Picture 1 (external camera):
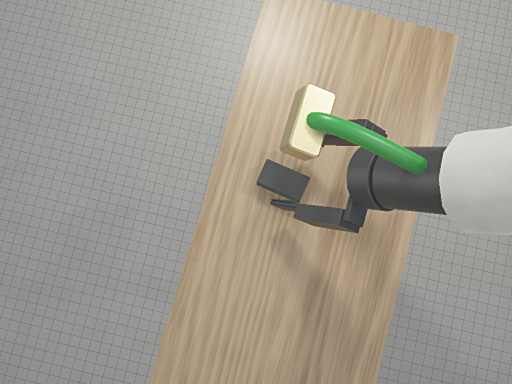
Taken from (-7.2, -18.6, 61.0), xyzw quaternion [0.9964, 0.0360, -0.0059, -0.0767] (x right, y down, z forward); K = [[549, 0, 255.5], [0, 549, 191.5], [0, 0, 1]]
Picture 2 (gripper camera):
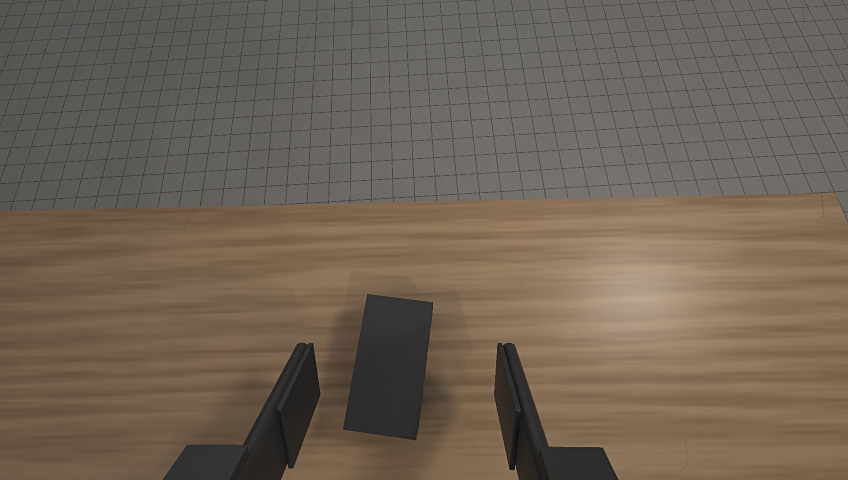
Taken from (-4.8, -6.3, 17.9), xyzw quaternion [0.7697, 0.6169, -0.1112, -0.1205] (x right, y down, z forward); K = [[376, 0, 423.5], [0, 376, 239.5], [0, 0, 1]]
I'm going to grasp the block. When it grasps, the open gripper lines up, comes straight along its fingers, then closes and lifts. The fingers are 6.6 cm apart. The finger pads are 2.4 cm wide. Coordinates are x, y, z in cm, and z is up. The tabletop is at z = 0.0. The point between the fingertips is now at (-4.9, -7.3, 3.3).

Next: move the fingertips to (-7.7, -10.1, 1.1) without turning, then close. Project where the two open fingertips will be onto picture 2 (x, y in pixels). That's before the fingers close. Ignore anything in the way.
(261, 320) and (408, 319)

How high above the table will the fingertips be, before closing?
1.1 cm

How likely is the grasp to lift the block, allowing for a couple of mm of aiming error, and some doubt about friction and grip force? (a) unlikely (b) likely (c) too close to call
a
